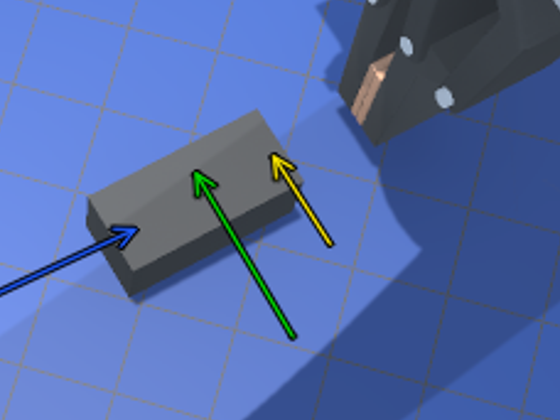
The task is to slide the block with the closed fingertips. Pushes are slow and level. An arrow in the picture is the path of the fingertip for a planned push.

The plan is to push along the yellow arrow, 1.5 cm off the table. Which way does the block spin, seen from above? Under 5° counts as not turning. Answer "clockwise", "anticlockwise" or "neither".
anticlockwise
